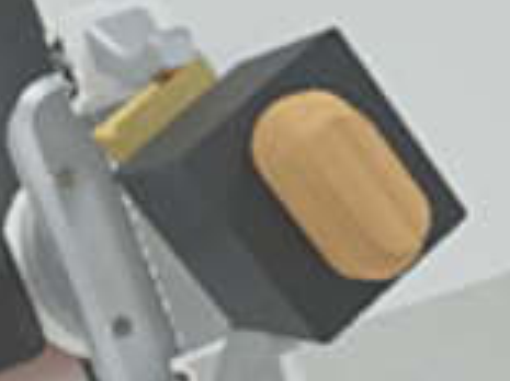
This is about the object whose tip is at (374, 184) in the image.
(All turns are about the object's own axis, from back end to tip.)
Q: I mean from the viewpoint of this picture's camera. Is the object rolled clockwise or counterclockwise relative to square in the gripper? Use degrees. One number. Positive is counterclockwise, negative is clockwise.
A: +20
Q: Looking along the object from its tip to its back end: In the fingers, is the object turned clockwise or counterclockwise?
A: counterclockwise
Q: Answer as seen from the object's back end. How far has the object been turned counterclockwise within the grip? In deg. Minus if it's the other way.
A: -20
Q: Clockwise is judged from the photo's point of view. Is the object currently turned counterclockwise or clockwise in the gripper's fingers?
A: counterclockwise
